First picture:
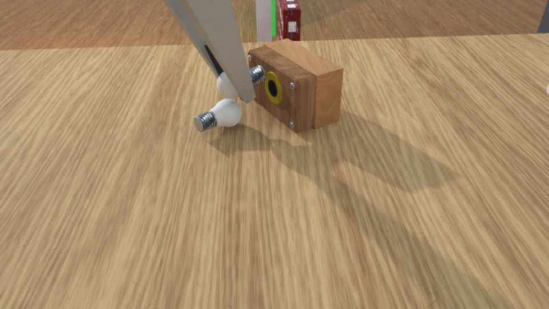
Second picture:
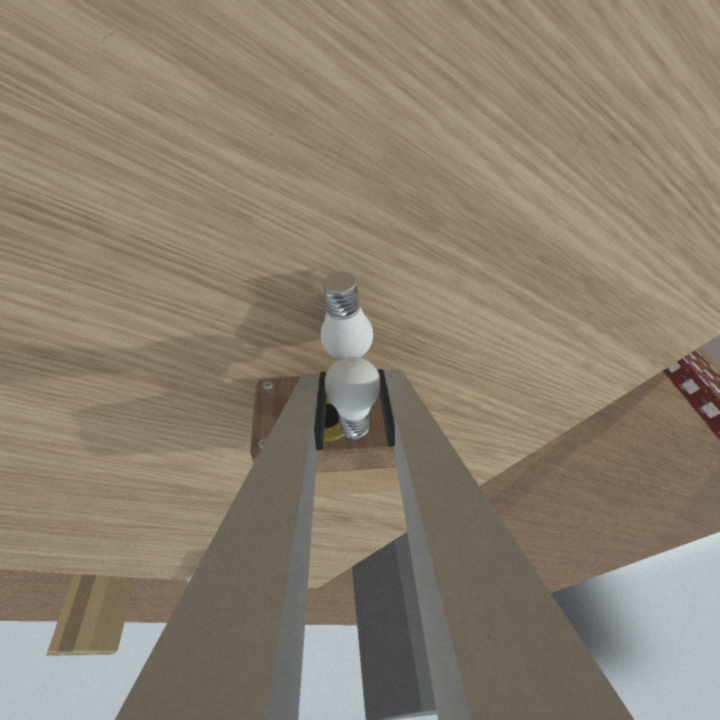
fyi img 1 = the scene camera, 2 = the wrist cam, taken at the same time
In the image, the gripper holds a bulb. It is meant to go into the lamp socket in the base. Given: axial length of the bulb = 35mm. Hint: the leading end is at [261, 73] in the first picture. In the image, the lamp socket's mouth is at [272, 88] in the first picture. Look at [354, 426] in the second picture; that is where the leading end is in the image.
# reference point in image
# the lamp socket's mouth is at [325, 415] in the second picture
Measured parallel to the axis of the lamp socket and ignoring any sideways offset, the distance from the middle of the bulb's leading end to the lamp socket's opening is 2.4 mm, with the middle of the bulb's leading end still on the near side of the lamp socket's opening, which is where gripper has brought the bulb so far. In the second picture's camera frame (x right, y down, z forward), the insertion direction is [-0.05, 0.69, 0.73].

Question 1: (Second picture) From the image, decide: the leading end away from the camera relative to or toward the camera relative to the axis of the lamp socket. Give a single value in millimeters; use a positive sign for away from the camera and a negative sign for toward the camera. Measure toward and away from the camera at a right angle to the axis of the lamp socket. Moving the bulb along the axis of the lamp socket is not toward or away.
-6.9
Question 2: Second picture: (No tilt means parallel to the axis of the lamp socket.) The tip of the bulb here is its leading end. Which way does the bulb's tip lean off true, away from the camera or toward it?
Toward
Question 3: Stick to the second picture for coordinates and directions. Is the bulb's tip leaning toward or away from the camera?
It's leaning toward the camera.
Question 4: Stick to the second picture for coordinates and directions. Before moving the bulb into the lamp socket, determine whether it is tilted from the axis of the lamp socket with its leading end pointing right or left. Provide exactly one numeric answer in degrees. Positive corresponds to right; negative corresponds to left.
+4.1
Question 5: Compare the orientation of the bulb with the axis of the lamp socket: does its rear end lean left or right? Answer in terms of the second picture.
left
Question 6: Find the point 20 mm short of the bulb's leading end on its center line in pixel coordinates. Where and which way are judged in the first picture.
[237, 82]
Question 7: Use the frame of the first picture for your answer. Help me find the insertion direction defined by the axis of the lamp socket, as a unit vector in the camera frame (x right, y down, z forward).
[0.85, -0.31, 0.42]
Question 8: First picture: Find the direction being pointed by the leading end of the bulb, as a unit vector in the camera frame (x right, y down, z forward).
[0.81, -0.39, 0.44]
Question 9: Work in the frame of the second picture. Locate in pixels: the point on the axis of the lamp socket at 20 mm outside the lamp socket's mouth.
[325, 384]
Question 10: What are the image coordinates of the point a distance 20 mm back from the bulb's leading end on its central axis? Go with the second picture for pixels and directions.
[352, 393]
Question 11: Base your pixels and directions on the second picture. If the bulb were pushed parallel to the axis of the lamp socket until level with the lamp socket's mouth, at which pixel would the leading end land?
[354, 430]
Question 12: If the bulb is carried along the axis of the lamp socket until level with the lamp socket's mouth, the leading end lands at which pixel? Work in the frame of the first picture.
[264, 72]
